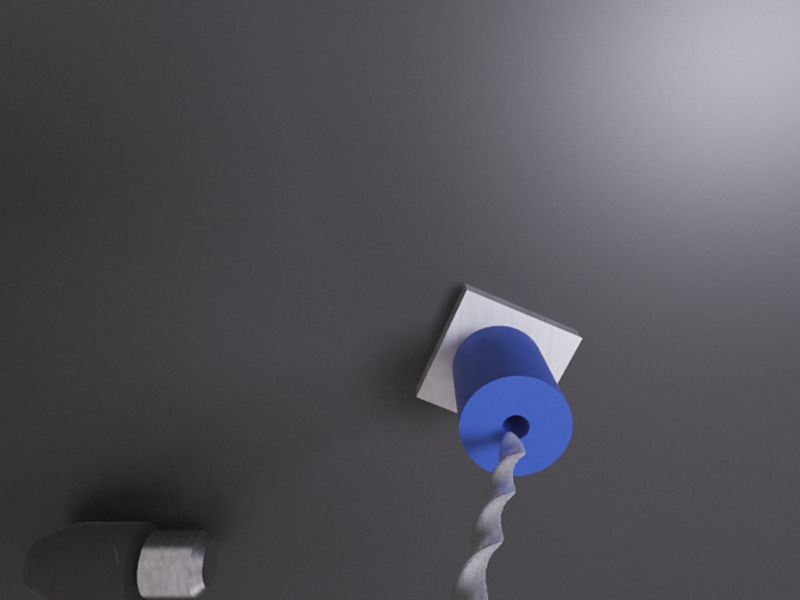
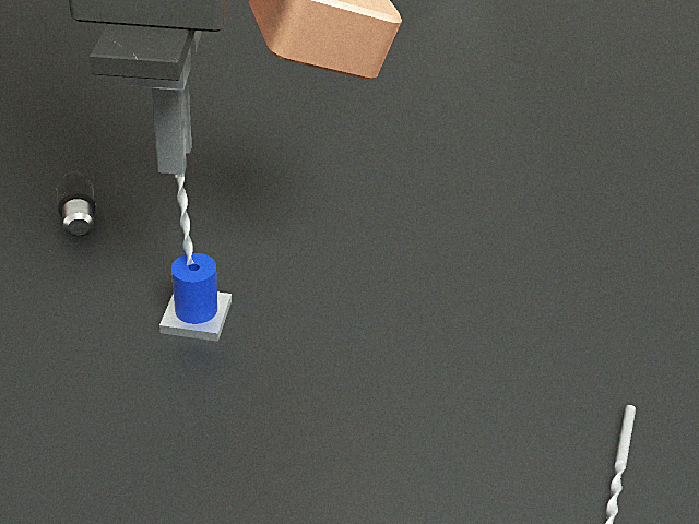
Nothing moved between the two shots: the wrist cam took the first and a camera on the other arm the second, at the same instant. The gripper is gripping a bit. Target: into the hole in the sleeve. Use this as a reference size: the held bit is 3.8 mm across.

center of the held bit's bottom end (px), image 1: (514, 441)
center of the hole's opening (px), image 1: (515, 427)
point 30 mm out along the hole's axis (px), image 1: (560, 573)
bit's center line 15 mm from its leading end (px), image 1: (496, 502)
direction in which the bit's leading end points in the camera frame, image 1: [0.33, -0.30, 0.90]
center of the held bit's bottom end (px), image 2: (189, 263)
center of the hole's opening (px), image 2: (193, 267)
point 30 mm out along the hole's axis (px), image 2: (190, 203)
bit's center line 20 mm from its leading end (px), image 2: (184, 214)
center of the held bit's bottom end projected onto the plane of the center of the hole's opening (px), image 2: (190, 267)
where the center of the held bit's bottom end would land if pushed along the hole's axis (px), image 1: (513, 435)

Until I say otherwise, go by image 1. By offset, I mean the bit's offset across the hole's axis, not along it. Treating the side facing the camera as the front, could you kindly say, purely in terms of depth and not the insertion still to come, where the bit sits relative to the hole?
Behind it

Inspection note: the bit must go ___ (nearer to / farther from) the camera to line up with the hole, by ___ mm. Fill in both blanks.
Nearer to, 1 mm

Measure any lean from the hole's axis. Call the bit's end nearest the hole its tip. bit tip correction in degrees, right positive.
-16.6

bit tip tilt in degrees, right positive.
16.6

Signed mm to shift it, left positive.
-1 mm
